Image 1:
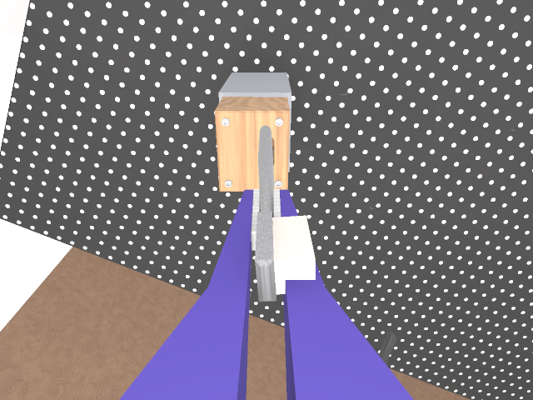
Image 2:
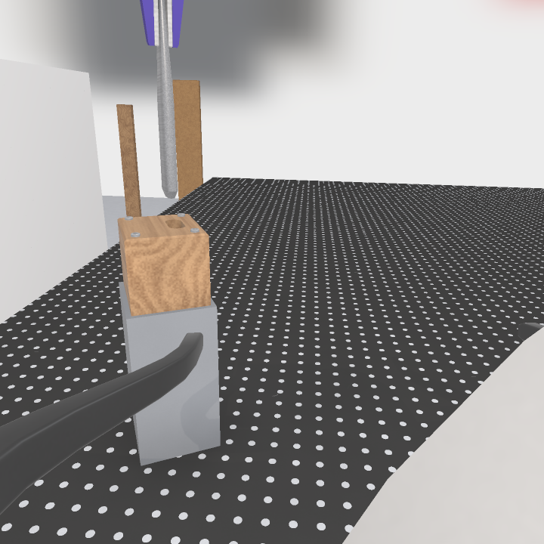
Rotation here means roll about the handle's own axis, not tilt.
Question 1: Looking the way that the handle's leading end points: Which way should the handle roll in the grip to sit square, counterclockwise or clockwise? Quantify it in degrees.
clockwise, 4°
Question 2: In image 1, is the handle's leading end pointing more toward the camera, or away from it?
away
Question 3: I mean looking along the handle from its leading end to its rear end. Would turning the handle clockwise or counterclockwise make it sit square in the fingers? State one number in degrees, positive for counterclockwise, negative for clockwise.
4
